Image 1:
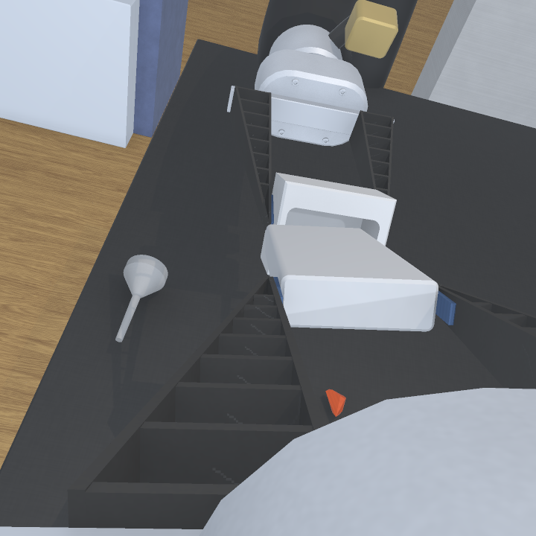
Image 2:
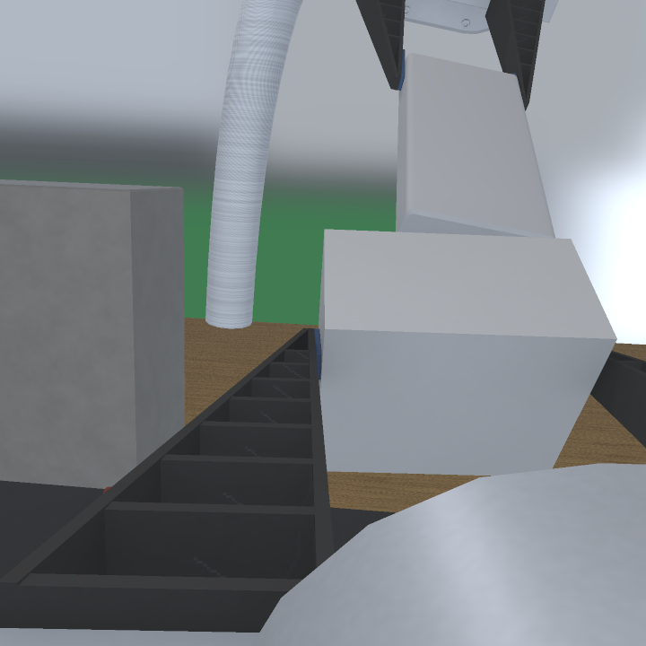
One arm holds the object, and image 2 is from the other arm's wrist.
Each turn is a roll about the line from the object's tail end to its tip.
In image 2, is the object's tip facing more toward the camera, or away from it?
toward

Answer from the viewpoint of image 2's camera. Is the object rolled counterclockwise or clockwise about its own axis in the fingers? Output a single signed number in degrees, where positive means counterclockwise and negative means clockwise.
0.0
